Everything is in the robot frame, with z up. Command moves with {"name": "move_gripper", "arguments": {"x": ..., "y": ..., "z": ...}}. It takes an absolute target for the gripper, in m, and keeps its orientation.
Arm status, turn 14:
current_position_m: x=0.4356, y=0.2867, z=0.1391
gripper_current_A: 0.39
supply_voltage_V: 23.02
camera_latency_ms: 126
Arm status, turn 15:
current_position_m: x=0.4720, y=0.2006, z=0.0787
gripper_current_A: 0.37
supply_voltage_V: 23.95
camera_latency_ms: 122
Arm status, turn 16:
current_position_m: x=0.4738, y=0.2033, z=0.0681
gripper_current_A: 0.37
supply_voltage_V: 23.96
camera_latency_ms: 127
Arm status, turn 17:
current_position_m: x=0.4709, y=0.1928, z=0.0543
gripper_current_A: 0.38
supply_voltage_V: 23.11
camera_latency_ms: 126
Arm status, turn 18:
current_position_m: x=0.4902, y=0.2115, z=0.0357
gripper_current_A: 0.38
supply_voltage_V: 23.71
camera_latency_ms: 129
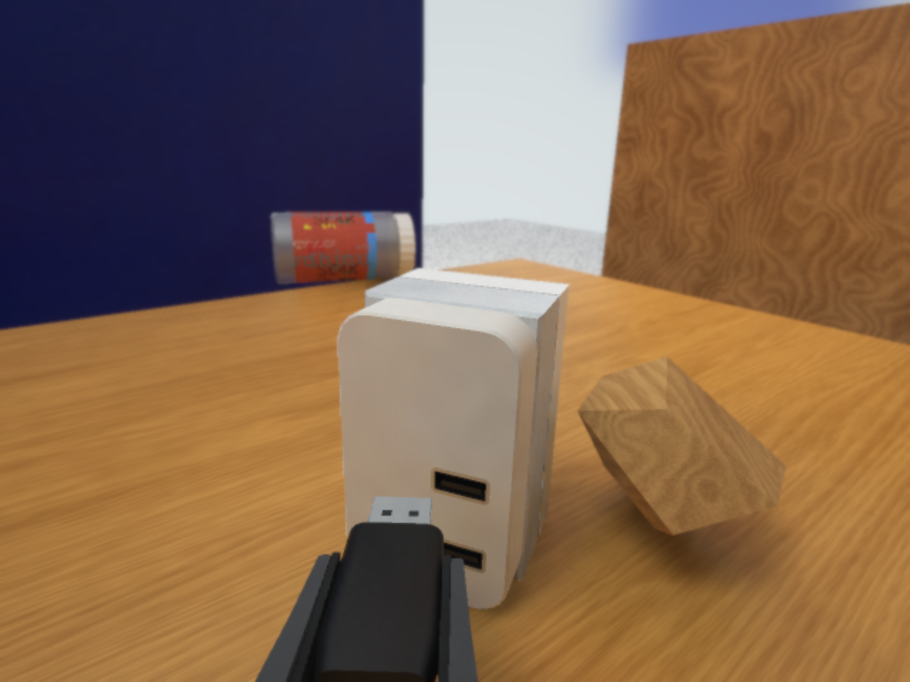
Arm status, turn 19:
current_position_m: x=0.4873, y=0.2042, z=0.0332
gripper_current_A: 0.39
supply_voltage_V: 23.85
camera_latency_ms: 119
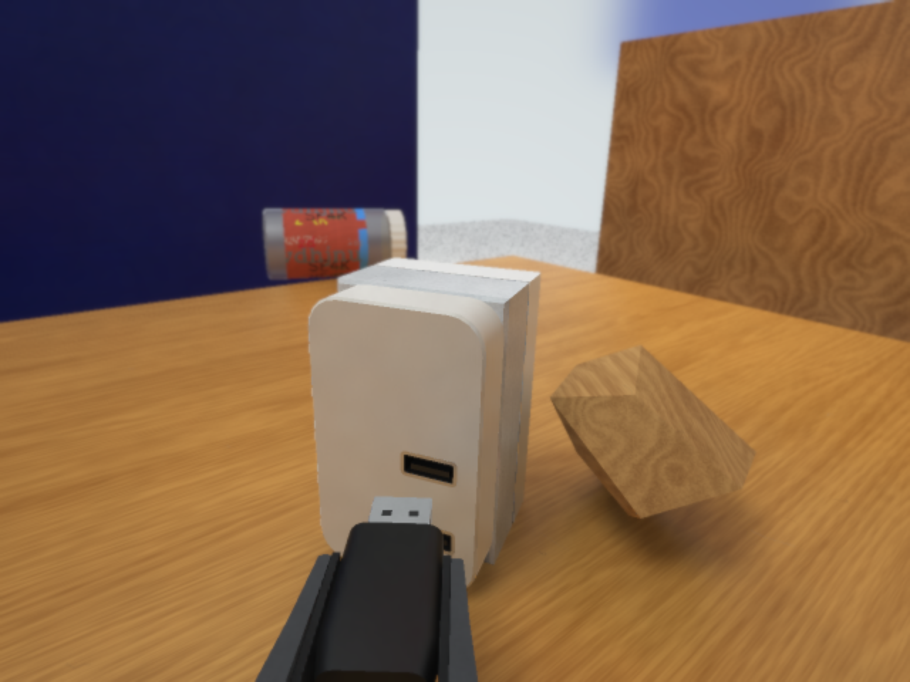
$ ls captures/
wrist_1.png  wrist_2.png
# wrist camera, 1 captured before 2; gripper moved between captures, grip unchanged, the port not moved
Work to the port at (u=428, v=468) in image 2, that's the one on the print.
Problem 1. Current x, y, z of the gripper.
x=0.4873, y=0.2042, z=0.0332

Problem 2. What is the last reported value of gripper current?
0.39 A

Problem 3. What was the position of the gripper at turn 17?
x=0.4709, y=0.1928, z=0.0543
